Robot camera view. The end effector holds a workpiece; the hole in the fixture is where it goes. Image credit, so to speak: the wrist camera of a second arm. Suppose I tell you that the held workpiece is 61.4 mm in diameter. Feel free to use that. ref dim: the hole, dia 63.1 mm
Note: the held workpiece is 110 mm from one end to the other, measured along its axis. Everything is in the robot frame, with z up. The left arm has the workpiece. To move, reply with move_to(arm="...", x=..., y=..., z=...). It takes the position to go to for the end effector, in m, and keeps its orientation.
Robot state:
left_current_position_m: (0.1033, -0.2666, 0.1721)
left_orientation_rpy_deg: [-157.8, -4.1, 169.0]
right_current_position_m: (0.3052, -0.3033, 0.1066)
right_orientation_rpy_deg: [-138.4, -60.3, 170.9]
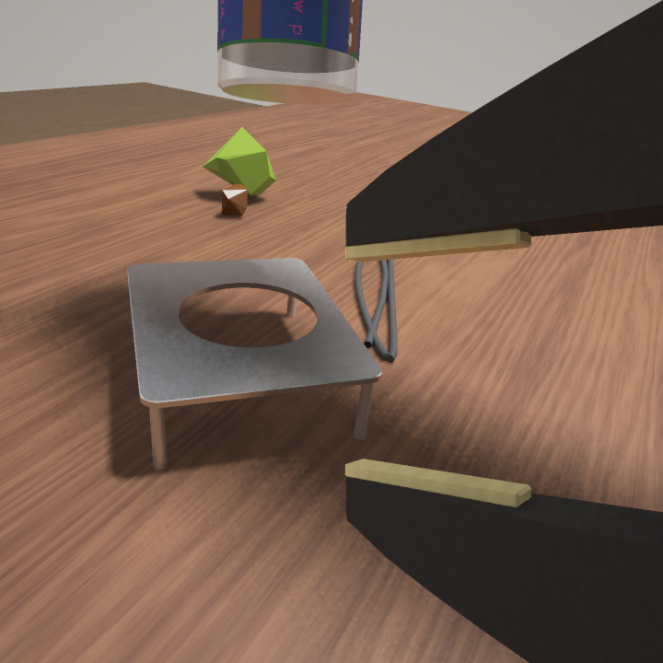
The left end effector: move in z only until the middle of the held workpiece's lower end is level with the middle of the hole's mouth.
move_to(arm="left", x=0.1033, y=-0.2666, z=0.0829)
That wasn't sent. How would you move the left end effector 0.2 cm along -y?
move_to(arm="left", x=0.1033, y=-0.2686, z=0.1721)
